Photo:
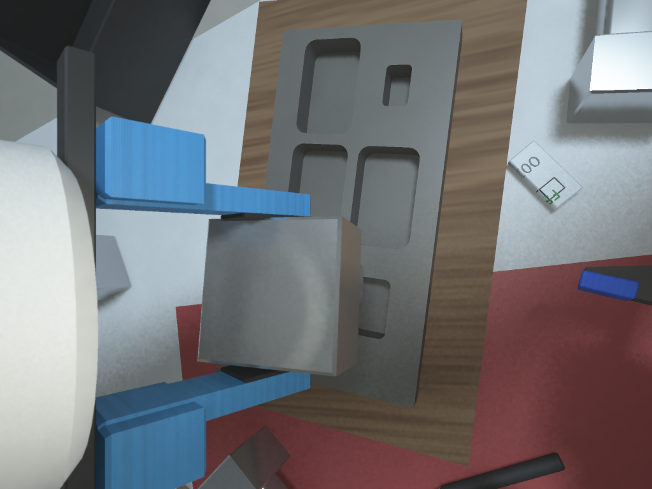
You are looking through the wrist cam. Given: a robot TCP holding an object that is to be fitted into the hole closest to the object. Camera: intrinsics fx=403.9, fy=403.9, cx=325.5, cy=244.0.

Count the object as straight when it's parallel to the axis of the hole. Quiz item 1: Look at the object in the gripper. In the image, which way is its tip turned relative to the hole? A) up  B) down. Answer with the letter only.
B
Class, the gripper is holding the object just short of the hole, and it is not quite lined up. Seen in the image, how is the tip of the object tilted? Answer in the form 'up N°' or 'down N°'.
down 5.9°
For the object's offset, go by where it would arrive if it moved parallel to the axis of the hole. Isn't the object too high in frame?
Yes
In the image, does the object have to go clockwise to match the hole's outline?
Yes.
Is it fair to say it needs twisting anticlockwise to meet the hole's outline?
No
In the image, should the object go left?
No
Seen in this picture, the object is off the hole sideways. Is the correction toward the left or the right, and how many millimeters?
Toward the right, 4.9 mm
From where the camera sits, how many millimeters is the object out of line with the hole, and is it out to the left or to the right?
4.9 mm, to the left
